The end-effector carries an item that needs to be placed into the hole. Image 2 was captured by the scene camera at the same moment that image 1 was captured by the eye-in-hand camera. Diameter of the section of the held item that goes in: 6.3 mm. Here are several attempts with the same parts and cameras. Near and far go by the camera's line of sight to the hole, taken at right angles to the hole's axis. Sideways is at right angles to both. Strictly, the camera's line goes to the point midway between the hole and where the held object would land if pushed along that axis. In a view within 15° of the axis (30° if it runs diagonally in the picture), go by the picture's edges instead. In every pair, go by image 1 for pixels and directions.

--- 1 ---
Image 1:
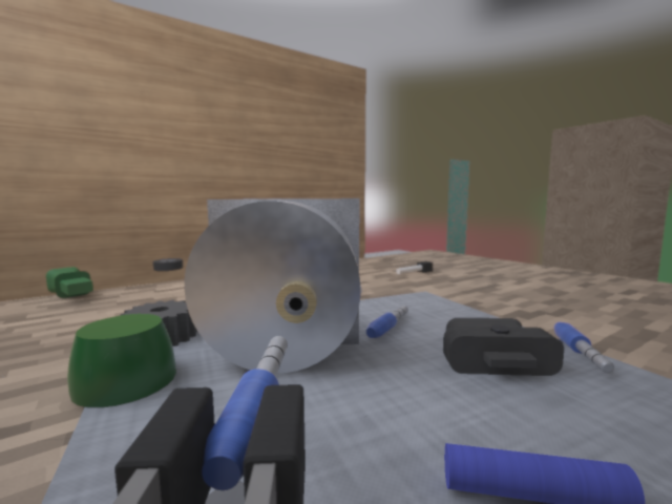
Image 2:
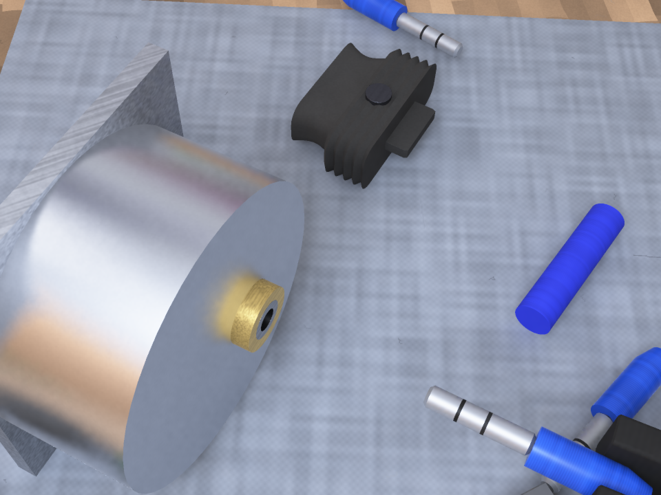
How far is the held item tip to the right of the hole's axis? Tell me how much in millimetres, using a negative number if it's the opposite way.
0.2
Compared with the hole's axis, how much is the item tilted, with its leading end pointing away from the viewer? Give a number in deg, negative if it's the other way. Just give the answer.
-0.5
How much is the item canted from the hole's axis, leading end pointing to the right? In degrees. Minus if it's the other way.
0.2
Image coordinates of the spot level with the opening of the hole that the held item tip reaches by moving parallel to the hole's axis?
(296, 304)

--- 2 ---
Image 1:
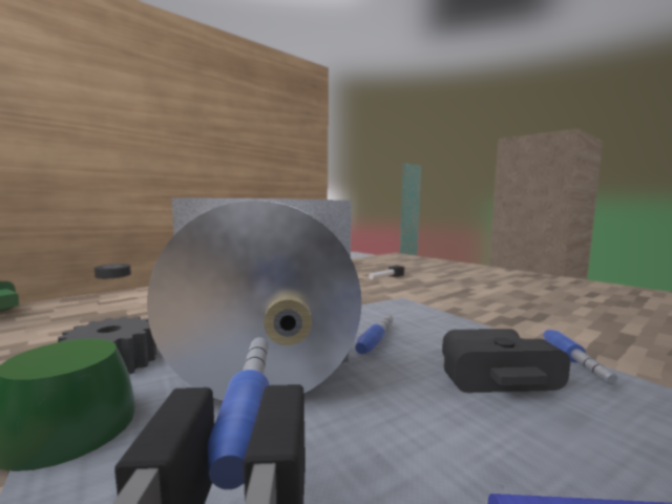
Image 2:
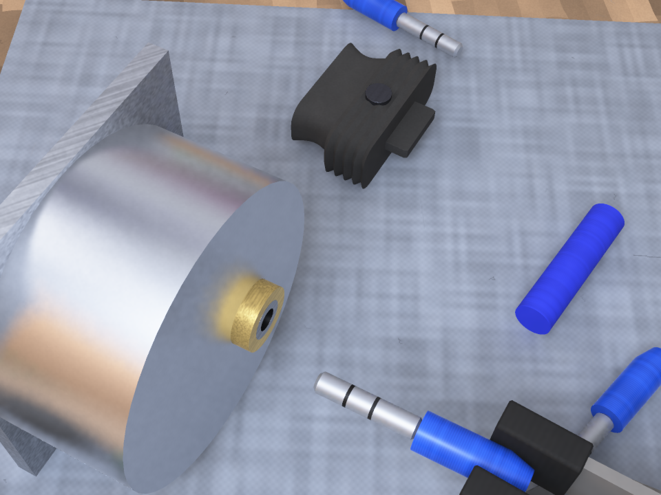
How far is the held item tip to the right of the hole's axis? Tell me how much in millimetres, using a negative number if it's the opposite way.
-9.5
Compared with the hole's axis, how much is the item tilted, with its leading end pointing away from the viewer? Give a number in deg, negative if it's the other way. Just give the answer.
0.0
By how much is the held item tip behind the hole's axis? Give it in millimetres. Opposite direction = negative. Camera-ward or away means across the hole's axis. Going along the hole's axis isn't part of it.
2.0
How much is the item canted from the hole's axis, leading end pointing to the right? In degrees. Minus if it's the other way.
0.0
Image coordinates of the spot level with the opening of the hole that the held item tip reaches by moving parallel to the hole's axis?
(264, 324)

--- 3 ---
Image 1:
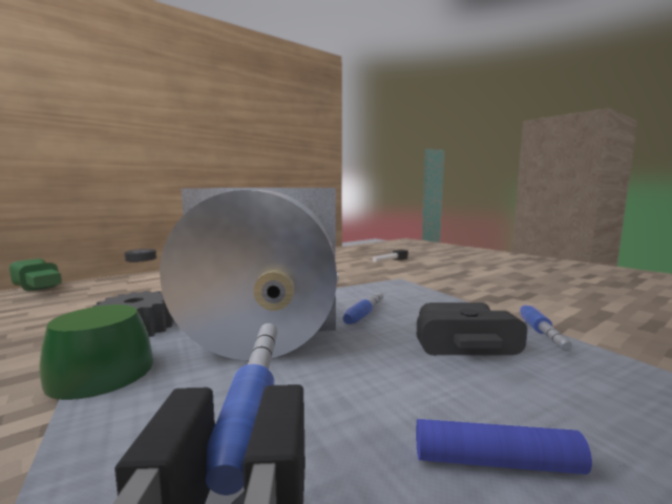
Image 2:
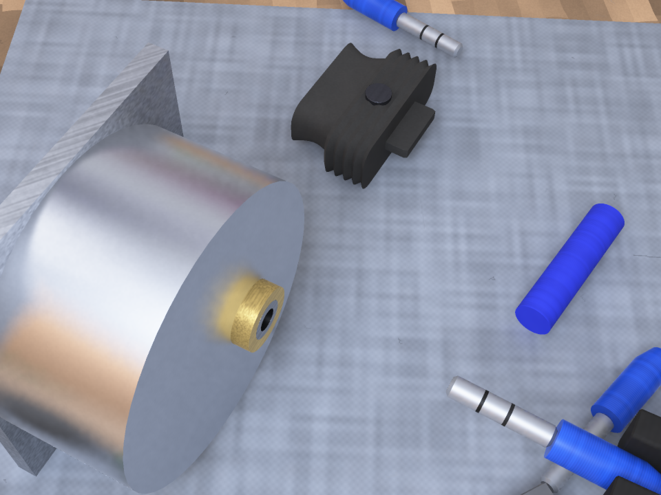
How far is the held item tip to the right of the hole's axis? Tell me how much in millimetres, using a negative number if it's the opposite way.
4.1
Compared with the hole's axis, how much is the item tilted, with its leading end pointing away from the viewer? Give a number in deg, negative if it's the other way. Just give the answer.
-4.5
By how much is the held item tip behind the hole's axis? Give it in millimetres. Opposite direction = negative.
-3.2
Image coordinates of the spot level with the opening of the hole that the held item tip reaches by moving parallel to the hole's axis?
(283, 289)
